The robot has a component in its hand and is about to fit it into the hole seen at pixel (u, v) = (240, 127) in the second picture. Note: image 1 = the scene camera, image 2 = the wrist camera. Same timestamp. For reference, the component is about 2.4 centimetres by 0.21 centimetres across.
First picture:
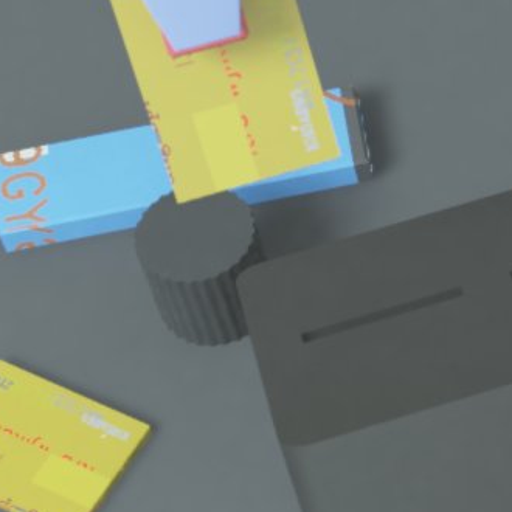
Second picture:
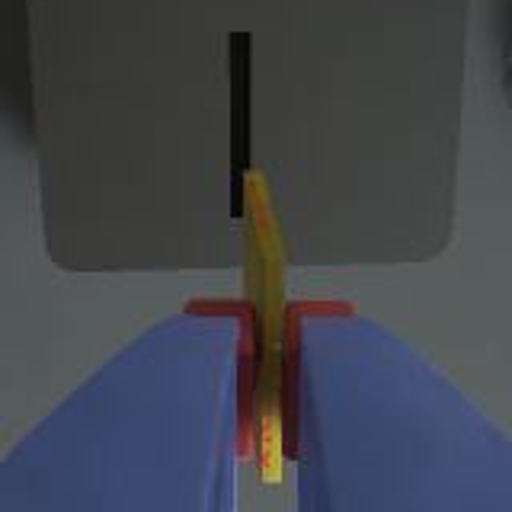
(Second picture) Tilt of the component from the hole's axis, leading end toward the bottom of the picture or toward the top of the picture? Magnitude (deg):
0°

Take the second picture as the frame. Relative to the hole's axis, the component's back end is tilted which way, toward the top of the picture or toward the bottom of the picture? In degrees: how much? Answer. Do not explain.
0°

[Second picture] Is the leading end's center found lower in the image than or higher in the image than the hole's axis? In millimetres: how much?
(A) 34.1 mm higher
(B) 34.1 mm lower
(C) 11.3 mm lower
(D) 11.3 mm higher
C

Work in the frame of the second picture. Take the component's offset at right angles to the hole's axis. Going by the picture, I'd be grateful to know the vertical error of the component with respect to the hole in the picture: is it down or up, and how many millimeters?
Down, 11.3 mm

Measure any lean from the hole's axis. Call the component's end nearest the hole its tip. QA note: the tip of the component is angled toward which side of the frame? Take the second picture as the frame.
Right

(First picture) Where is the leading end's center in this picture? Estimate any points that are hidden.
(259, 178)

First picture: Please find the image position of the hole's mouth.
(382, 314)

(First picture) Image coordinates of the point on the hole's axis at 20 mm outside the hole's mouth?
(348, 197)

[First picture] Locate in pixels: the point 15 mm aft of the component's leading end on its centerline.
(229, 82)

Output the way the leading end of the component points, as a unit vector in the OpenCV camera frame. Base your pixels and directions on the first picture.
[0.18, 0.82, 0.55]

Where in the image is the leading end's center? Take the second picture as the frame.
(251, 270)

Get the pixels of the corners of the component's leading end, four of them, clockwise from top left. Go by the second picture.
(243, 171), (261, 171), (259, 362), (242, 362)

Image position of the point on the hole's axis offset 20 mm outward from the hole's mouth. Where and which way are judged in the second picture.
(254, 163)

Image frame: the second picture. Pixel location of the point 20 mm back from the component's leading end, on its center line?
(263, 329)

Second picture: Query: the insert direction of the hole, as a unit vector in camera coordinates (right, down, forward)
[-0.09, -0.44, 0.89]

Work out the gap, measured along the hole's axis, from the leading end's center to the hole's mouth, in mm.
26.3

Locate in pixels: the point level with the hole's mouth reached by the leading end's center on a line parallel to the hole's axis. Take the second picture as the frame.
(234, 210)

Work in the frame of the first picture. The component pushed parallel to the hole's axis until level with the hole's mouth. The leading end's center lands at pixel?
(308, 333)

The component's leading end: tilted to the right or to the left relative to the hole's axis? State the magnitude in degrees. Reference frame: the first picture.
0°
